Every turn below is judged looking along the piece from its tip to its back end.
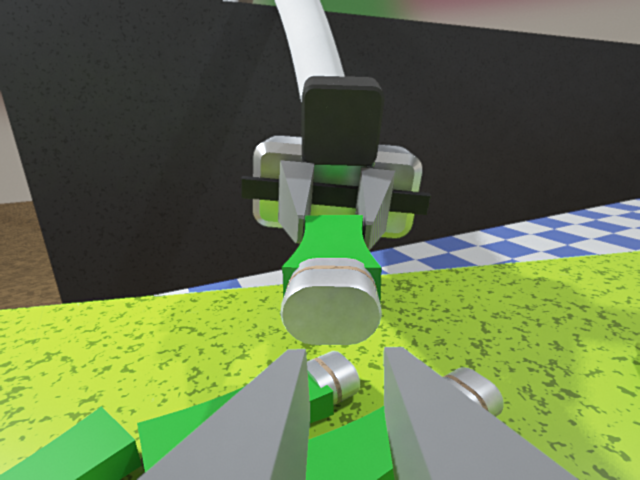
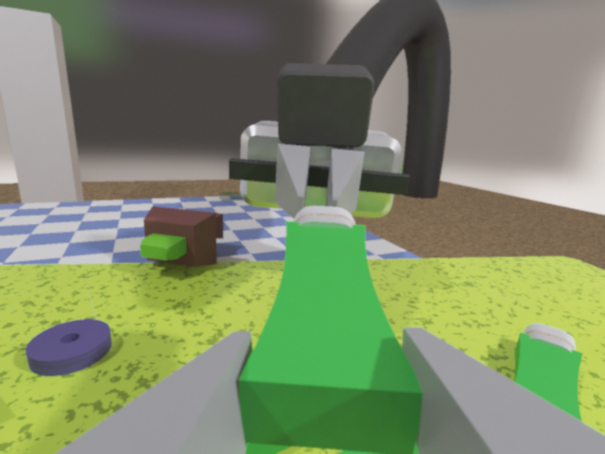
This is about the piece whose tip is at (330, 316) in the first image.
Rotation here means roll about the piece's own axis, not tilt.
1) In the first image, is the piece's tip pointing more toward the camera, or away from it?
toward
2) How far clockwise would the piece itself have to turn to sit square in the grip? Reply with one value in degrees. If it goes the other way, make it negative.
6
